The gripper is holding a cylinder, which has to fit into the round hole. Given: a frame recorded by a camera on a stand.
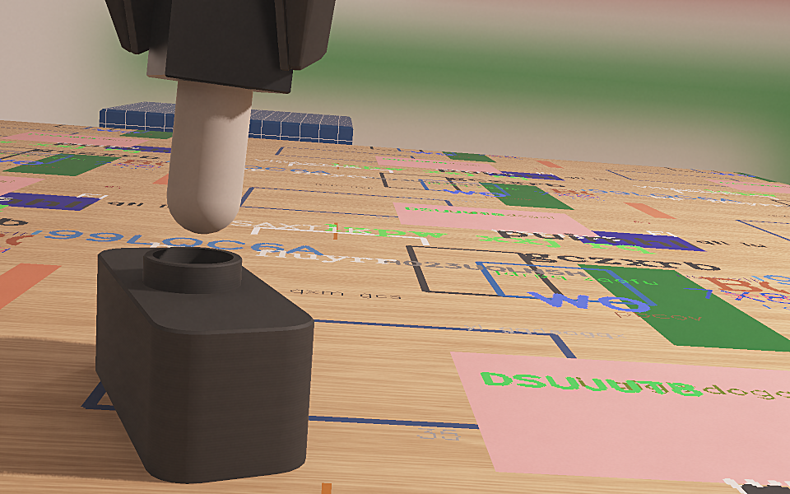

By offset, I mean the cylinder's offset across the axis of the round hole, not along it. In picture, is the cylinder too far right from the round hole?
Yes
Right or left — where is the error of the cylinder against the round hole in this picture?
Right
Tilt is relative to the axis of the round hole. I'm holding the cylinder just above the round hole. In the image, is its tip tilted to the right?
No
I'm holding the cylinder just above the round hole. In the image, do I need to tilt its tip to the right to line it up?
Yes
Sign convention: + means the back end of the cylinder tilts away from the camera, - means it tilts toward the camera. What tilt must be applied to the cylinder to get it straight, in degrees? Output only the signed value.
-3
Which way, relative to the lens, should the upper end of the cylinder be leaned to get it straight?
Toward the lens
